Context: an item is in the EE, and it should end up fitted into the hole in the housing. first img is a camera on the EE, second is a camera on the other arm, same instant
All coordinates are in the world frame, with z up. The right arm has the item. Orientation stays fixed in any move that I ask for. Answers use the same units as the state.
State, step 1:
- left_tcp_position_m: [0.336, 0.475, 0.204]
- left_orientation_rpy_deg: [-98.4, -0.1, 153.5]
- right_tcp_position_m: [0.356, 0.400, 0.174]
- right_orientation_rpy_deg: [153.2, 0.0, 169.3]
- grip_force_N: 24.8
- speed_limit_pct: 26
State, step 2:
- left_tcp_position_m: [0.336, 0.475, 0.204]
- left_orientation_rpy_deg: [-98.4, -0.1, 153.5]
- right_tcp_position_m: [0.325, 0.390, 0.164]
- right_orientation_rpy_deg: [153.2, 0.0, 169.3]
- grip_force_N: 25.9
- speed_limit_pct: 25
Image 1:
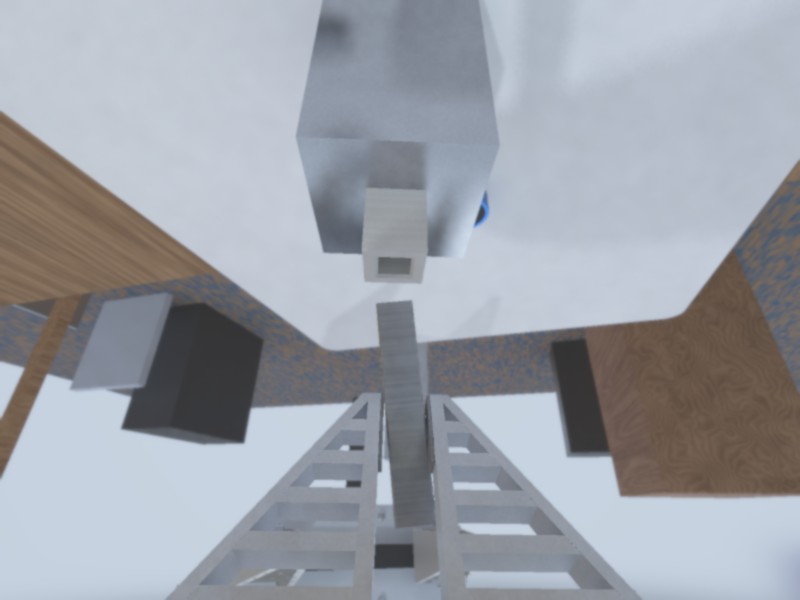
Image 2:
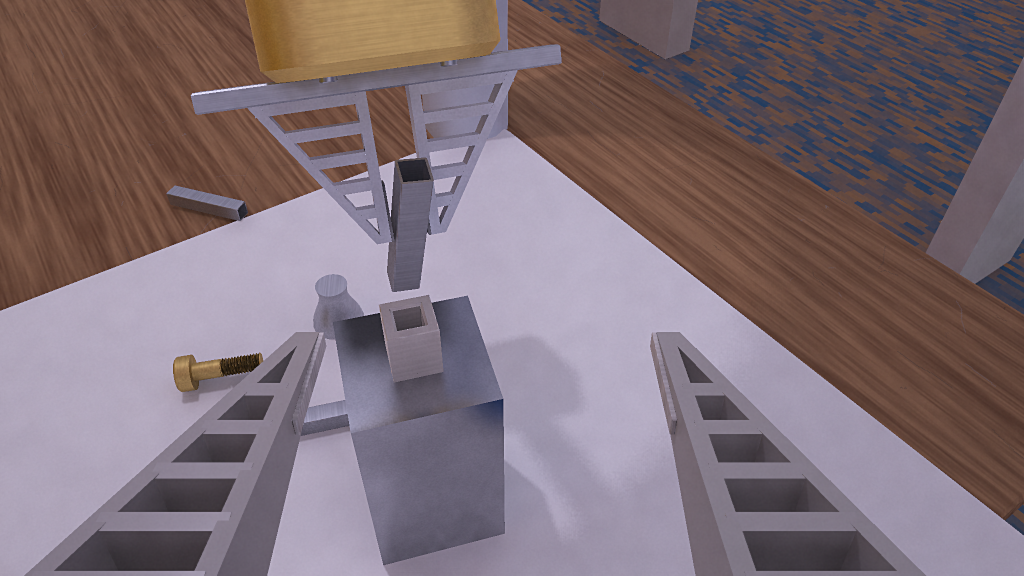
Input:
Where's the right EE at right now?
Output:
[0.325, 0.390, 0.164]
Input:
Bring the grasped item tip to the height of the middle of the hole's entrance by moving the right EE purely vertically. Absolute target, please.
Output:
[0.325, 0.390, 0.149]
